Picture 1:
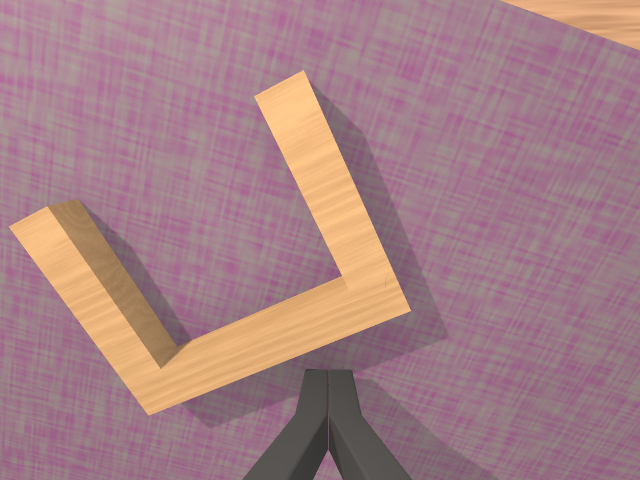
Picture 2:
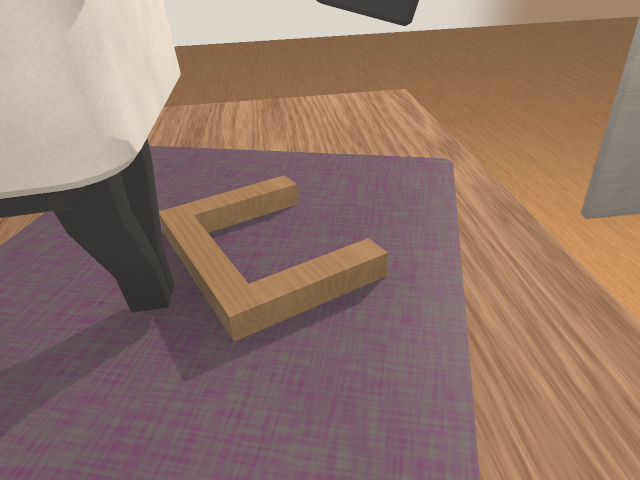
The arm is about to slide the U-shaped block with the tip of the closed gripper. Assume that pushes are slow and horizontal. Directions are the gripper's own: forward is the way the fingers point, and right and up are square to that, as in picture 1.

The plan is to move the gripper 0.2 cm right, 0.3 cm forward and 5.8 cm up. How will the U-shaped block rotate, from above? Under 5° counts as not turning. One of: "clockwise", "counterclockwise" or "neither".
counterclockwise
